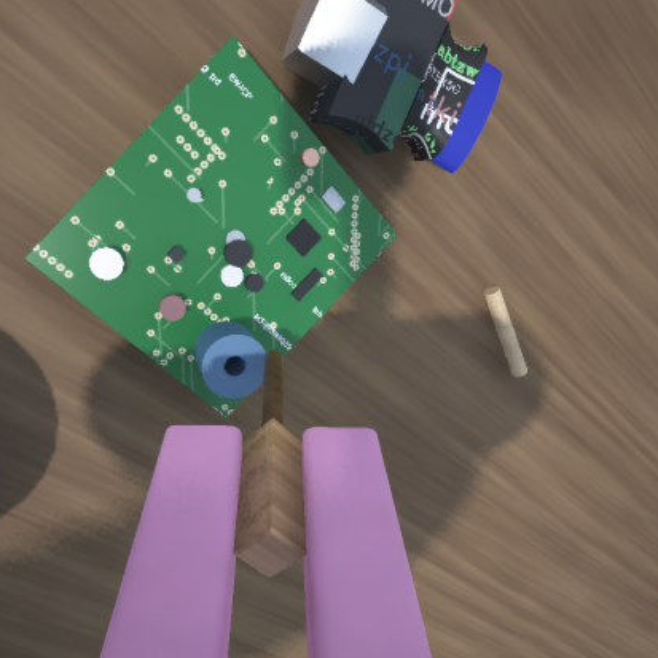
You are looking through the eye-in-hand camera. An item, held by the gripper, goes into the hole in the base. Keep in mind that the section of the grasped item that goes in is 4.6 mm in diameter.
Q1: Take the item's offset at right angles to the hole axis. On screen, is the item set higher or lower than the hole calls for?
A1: higher
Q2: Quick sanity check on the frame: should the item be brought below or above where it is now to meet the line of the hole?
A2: Below
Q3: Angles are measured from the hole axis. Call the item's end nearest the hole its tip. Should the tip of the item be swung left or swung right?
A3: It should be swung left.
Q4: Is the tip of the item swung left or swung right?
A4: It's swung right.
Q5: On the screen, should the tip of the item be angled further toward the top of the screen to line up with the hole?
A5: No
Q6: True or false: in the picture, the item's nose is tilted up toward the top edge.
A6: True
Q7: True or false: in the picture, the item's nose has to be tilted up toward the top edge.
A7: False
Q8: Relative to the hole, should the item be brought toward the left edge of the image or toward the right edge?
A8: It should be brought toward the left edge.
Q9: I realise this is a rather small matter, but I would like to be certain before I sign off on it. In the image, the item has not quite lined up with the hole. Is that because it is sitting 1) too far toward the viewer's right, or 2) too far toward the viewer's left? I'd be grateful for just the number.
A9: 1
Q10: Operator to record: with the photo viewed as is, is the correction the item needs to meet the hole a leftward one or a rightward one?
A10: Leftward
